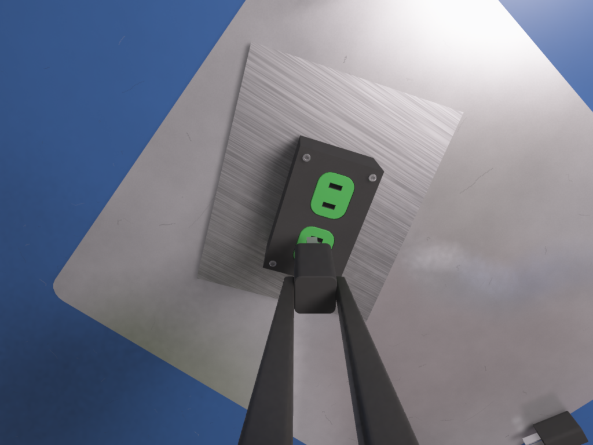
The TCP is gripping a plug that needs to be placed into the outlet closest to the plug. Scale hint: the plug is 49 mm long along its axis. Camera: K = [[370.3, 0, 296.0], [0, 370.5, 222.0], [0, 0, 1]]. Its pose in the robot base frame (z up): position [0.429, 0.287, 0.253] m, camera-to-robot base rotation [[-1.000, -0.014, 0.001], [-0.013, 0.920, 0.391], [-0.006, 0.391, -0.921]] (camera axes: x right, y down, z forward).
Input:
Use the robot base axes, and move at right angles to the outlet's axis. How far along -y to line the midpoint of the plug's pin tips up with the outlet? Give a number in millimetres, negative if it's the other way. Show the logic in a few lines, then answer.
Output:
Move right ≈ 1.1 mm, along [-1.00, -0.10, 0.00]
Move farther from the camera ≈ 6.5 mm, along [-0.10, 1.00, 0.00]
y: 1.1 × -0.1 + 6.5 × 1.0 = 6.4 mm
Final answer: -6.4
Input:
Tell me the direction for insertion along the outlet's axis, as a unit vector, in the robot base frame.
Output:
[0.00, 0.00, -1.00]
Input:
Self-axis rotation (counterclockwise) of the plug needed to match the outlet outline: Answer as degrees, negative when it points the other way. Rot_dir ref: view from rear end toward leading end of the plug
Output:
-17
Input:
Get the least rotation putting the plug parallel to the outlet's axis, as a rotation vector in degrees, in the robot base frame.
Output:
[2, 0, 0]
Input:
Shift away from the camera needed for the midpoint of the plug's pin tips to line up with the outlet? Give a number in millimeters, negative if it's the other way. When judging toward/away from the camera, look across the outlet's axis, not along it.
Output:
+6.5
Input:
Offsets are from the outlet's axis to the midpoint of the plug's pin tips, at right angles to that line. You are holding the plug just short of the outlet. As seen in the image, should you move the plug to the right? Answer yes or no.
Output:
Yes
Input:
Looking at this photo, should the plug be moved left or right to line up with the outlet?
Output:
It should be moved right.
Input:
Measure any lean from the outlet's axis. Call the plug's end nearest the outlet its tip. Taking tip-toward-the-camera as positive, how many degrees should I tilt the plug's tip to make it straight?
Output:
-2 degrees
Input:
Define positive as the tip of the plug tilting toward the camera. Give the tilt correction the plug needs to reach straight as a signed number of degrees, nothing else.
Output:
-2
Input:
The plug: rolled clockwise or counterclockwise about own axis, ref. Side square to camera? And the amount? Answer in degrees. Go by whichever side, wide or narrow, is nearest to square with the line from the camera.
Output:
Clockwise, 5 degrees
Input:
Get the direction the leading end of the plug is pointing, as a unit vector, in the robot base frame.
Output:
[0.01, -0.04, -1.00]
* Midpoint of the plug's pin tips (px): (311, 247)
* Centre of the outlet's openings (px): (313, 248)
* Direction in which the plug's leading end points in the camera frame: [0.00, -0.43, 0.90]
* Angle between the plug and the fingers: 0 degrees
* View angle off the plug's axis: 29 degrees
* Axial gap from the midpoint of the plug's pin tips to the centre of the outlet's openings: 11.4 mm
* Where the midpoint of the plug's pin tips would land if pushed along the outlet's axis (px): (311, 239)
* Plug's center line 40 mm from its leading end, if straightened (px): (314, 282)
